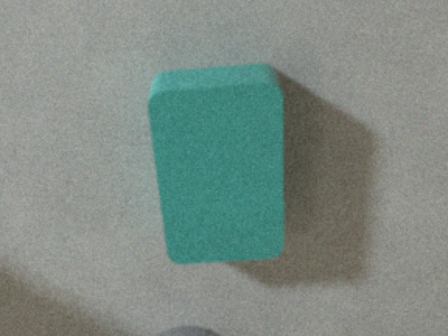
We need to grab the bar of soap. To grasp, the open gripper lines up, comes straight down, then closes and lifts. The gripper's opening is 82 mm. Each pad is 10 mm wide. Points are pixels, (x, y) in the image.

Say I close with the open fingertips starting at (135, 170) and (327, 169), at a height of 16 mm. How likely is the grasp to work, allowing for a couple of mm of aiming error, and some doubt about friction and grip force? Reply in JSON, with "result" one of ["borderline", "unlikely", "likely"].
{"result": "likely"}
